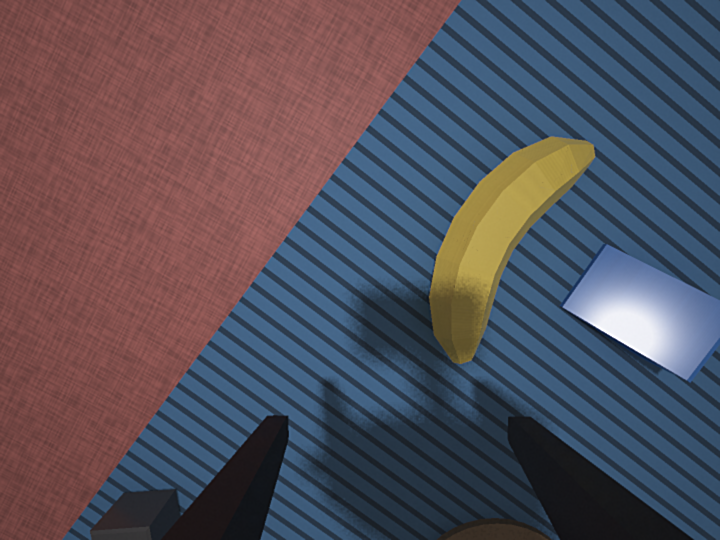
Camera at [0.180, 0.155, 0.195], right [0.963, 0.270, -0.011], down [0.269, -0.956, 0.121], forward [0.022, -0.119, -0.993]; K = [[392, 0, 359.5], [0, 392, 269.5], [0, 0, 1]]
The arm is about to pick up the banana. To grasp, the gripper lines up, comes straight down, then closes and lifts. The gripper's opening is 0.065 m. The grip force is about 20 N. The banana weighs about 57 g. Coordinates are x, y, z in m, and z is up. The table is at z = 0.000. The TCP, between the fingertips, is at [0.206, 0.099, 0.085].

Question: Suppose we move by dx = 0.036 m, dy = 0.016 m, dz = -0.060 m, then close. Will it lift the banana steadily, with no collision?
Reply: No.
